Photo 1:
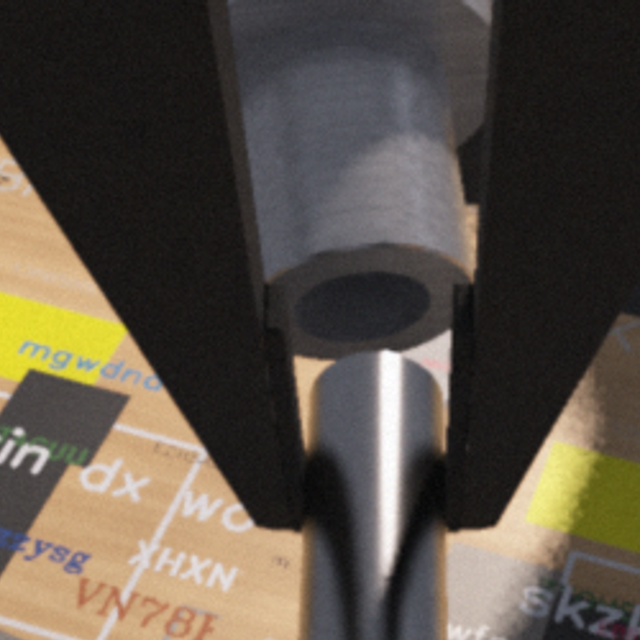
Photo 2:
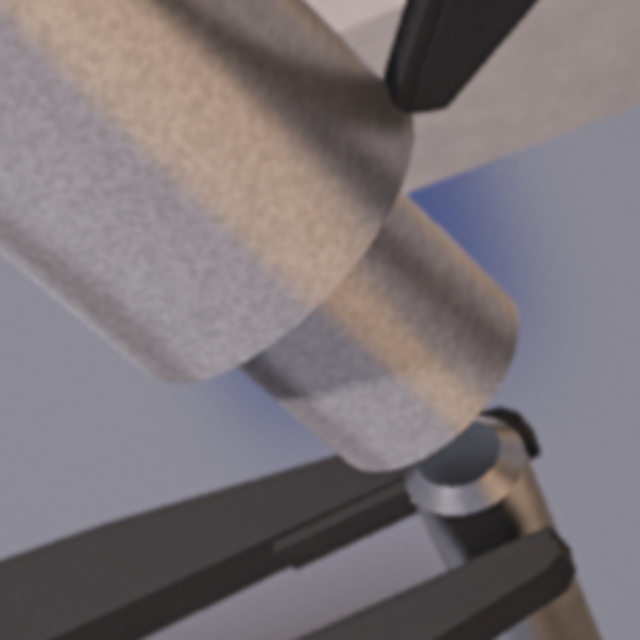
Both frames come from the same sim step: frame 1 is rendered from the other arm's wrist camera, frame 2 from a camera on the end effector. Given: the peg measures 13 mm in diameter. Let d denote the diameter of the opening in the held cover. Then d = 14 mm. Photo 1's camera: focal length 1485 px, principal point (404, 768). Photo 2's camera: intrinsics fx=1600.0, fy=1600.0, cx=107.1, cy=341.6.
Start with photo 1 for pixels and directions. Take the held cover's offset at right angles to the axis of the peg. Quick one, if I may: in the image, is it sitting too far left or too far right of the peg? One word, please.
left
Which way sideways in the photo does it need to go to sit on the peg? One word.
right
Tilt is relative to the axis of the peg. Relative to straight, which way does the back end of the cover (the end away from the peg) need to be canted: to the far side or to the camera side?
Far side
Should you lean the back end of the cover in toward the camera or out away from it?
away
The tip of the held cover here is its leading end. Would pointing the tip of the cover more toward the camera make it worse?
No
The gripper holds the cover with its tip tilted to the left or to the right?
The tip is tilted to the right.
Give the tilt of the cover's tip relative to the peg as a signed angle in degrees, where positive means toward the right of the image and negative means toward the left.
+8°
